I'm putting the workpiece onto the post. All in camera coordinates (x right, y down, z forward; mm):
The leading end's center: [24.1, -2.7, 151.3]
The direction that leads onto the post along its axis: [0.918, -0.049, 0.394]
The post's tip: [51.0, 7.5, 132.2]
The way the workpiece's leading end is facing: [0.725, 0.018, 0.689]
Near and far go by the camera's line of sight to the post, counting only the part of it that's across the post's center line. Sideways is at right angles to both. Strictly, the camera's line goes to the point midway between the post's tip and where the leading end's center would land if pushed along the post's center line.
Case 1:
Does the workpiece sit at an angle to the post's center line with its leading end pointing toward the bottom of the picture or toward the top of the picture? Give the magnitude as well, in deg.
2.5° down
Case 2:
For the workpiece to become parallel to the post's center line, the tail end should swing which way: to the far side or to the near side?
Far side
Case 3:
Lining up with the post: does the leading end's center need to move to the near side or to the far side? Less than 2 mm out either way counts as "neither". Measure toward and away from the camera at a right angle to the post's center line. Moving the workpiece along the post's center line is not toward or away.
Near side
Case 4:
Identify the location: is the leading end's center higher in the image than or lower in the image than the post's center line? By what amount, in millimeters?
12.6 mm higher
